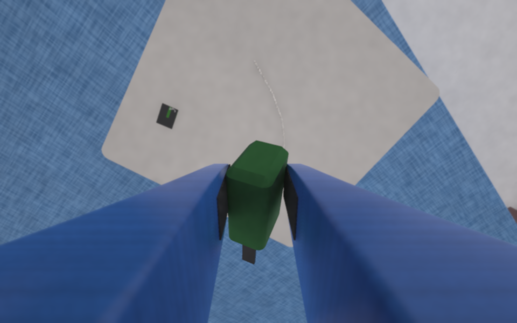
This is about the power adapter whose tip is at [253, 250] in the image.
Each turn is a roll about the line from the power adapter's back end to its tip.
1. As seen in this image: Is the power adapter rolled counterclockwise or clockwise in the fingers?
Clockwise

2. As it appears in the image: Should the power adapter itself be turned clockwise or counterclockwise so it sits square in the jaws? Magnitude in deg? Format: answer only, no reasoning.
Counterclockwise, 22°
